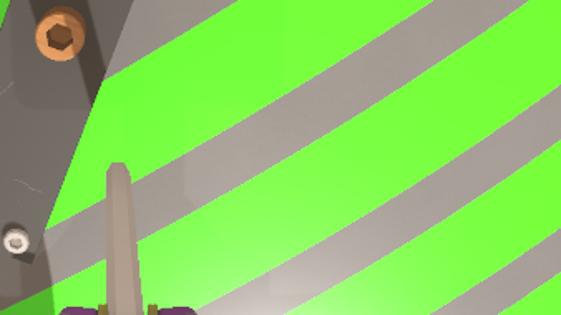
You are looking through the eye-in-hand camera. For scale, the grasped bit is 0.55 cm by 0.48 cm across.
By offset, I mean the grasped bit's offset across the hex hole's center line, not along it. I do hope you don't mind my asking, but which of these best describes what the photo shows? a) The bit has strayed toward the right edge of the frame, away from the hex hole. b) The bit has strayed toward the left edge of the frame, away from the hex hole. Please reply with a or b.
a
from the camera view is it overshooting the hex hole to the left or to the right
to the right
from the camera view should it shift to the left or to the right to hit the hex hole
to the left
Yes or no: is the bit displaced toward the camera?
No
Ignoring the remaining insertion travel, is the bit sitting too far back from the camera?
Yes.
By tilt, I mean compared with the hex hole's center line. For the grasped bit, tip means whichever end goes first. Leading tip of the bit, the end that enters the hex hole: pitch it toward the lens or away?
Toward the lens
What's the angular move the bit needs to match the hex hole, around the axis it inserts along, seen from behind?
20 degrees clockwise
